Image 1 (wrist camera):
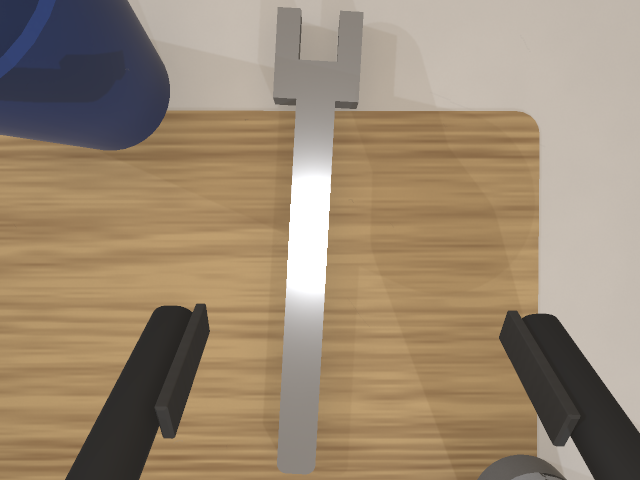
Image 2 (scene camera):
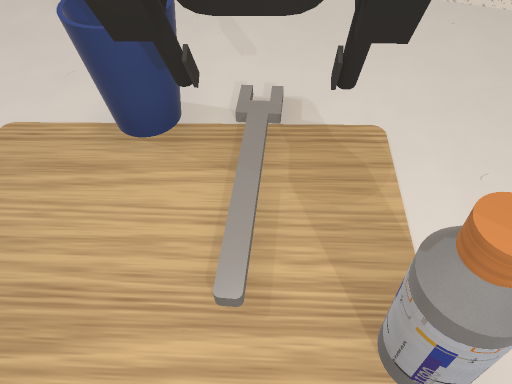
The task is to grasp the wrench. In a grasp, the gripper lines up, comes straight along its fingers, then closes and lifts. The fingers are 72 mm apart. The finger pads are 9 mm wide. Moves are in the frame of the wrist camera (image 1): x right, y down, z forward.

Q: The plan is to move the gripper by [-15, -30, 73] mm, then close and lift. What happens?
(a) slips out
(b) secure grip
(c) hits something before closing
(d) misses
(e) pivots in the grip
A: d

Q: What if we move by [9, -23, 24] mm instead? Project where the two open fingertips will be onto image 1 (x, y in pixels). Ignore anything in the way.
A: [258, 227] and [497, 232]

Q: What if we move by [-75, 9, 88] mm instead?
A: [96, 300] and [254, 304]
